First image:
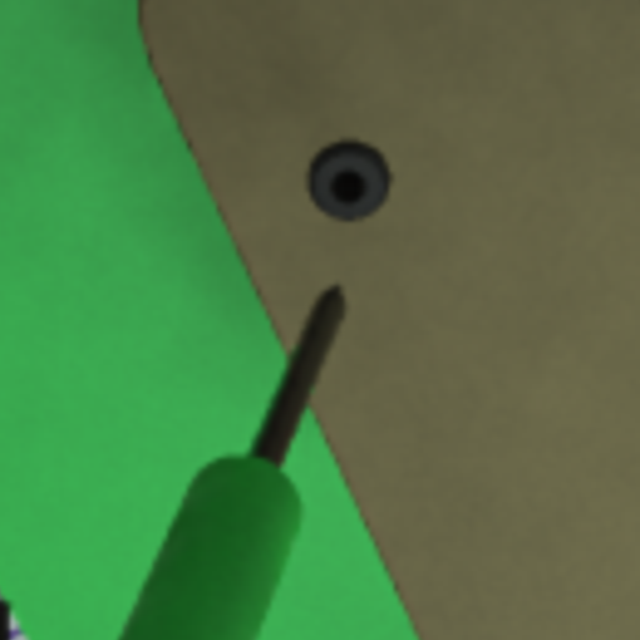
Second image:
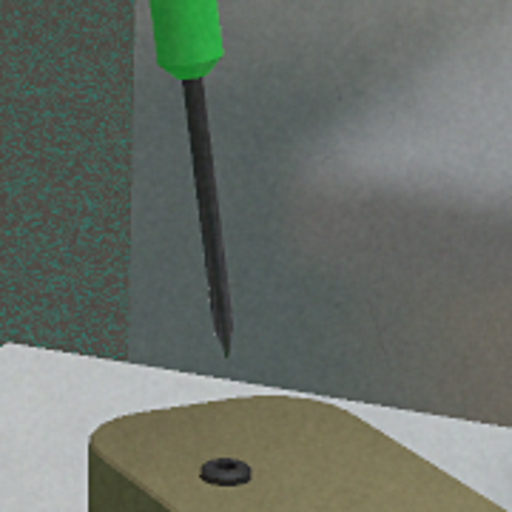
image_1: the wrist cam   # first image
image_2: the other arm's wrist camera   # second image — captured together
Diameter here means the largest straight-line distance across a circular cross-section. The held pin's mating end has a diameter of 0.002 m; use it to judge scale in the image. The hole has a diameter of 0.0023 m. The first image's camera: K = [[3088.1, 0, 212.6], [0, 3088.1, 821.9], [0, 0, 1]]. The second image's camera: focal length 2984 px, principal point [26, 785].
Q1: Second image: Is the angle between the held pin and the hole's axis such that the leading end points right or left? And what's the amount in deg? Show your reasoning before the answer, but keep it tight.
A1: Leading end at [227, 357]
30 mm back along its center line: [188, 45]
If it were straight, that would be at [238, 46]
The difference has a component of 50.5 px left
At about 10.79 px/mm, that's 50.5 / 10.79 = 4.7 mm
Its tail end leans asin(4.7 / 30) = 9° that way, so its leading end points right
Answer: 9° right
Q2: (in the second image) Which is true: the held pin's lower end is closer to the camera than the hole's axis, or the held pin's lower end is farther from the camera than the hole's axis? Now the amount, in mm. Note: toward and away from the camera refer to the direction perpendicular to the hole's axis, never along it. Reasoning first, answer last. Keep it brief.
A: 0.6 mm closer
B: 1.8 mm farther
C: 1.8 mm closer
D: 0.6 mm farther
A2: The second image: leading end at [227, 357], hole at [226, 465]
The first image: leading end at [338, 286], hole at [348, 186]
Let g be the gap along the axis, d the offset away from the second image's camera, and s the offset to the right in the second image
s ≈ -0.3 mm
In the second image it looks 10.5 mm out along the axis: 0.94 g + 0.35 d = 10.5
In the first image it looks 5.8 mm out along the axis: 0.46 g - 0.89 d + 0.06 s = 5.8
Solving: g = 11.4 mm, d = -0.6 mm
Answer: A
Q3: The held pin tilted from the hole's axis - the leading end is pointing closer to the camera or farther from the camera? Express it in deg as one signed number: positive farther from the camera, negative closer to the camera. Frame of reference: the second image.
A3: -4
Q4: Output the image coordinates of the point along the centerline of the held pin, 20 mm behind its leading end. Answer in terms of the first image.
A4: [275, 434]
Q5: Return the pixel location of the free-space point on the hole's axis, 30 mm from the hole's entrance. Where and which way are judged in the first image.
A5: [336, 442]
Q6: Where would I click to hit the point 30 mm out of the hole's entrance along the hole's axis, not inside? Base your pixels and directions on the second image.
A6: [237, 166]
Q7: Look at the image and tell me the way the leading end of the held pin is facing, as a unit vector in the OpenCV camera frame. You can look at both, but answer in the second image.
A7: [0.15, 0.92, 0.37]
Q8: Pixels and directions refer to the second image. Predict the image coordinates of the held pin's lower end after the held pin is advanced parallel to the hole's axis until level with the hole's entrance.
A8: [223, 468]
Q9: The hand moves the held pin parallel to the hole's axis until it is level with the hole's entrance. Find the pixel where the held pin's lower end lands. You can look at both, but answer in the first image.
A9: [343, 196]
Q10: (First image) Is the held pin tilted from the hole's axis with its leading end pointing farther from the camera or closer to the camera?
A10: farther
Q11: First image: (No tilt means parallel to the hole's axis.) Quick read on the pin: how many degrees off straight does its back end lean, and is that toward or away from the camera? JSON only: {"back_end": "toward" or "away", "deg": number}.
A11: {"back_end": "toward", "deg": 5}
